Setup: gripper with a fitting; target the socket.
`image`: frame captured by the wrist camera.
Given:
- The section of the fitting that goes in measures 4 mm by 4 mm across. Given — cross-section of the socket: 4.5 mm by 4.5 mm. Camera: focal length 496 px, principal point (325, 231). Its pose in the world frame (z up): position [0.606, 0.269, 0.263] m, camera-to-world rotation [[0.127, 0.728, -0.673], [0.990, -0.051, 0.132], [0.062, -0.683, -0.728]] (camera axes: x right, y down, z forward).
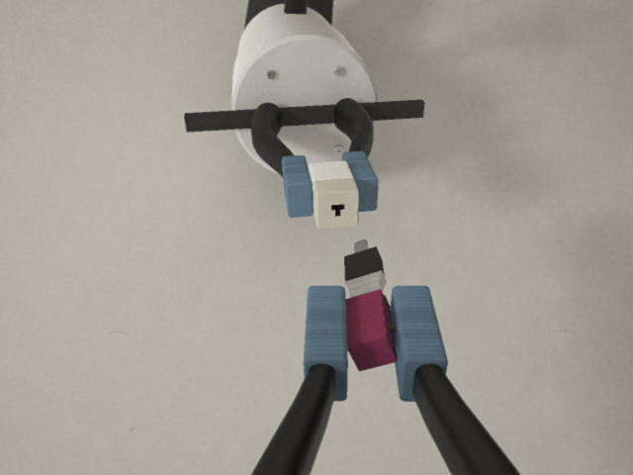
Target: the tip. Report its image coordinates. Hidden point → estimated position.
(361, 242)
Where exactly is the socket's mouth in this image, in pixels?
(338, 210)
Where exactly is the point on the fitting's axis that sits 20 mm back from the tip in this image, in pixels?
(365, 284)
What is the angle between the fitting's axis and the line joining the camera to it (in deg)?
35
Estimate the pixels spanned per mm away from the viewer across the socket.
2.4
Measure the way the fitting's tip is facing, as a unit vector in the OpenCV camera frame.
[0.01, -0.55, 0.83]
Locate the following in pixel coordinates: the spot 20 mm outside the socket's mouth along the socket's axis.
(348, 242)
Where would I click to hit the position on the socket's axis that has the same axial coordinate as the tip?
(350, 249)
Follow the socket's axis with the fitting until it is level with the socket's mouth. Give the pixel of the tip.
(348, 203)
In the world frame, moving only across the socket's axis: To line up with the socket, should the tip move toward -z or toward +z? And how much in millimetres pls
2.5 mm -z
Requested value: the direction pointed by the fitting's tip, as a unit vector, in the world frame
[-0.96, 0.15, -0.23]
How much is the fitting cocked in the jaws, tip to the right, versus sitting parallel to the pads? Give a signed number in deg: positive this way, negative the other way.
0
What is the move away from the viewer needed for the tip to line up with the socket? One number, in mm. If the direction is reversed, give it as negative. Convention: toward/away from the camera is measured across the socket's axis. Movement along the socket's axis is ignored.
1.3
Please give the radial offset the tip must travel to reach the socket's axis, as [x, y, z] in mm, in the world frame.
[0.6, -3.4, -2.5]
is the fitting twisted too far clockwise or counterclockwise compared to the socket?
counterclockwise
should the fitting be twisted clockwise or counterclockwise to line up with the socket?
clockwise
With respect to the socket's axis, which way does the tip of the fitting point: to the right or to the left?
right
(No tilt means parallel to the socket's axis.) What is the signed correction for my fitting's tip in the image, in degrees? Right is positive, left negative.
-8°
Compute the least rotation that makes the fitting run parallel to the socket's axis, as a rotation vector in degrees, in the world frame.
[-2, -1, 8]
